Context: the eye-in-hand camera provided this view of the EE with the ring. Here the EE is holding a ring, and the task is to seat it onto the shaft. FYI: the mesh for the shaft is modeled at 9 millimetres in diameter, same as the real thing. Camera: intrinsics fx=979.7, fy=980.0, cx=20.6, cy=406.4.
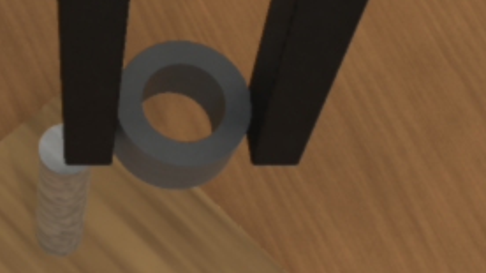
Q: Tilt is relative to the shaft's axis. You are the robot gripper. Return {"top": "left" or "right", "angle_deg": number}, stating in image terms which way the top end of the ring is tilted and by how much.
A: {"top": "right", "angle_deg": 4}

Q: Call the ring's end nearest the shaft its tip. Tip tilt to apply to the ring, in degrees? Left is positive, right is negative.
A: -4°

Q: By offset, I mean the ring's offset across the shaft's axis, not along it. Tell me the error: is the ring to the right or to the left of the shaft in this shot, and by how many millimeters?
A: To the right, 15.9 millimeters

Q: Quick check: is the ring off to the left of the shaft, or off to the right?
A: It's off to the right.

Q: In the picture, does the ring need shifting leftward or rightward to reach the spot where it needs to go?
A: It needs shifting leftward.
